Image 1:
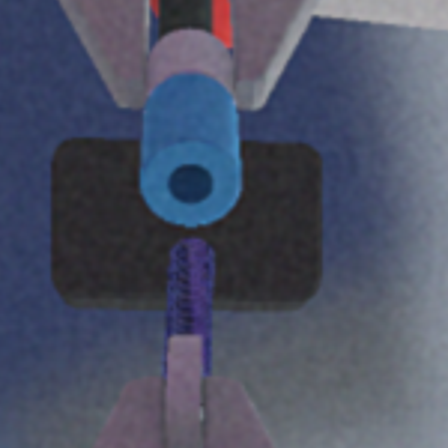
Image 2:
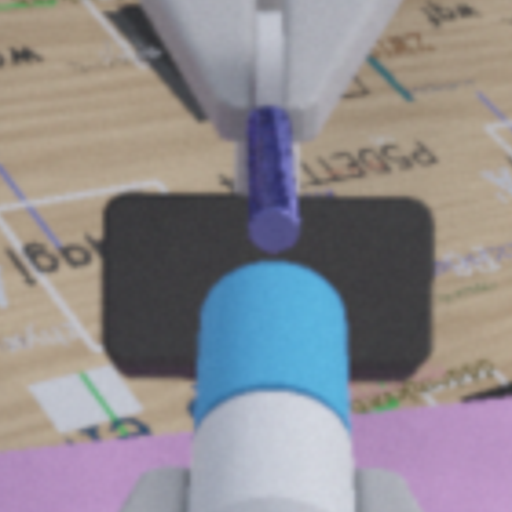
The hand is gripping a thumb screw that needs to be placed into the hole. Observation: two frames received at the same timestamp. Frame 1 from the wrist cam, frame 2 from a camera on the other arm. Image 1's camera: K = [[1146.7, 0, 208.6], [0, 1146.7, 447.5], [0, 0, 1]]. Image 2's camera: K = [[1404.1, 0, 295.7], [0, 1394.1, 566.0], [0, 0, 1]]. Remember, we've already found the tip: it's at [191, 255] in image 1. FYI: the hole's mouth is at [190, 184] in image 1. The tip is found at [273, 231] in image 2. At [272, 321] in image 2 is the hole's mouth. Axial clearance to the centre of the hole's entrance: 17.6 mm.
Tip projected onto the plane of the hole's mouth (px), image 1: [191, 172]

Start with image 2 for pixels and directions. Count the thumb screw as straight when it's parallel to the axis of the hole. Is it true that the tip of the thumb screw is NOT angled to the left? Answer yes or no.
yes

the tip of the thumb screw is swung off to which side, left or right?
right

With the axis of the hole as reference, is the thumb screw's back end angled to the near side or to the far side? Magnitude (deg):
1° to the far side

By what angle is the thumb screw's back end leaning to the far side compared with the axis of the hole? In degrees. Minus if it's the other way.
+1

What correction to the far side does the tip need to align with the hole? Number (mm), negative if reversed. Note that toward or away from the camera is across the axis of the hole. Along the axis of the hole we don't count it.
-2

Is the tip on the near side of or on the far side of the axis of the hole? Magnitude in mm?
2 mm to the far side
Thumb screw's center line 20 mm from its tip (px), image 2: [269, 136]
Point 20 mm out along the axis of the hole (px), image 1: [191, 279]
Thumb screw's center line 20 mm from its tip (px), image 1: [187, 367]
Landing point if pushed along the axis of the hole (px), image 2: [273, 336]
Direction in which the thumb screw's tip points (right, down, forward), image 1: [0.01, -0.69, 0.73]
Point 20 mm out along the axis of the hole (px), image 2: [273, 203]
